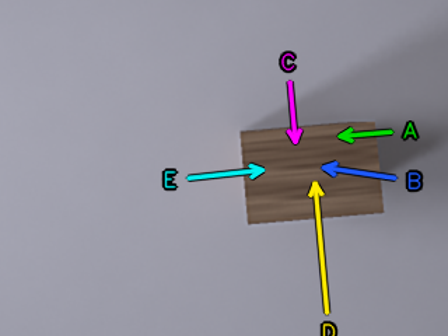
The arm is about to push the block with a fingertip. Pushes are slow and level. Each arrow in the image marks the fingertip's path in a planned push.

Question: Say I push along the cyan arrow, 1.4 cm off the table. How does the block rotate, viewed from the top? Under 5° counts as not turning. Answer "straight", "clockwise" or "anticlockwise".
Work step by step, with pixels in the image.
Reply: The push goes from (189, 178) to (262, 170).
In the image, it goes mostly right.
The center of mass is at (302, 166).
The push's line passes through the center of mass.
Pushing right, through the center of mass, slides it with almost no turn.
Answer: straight
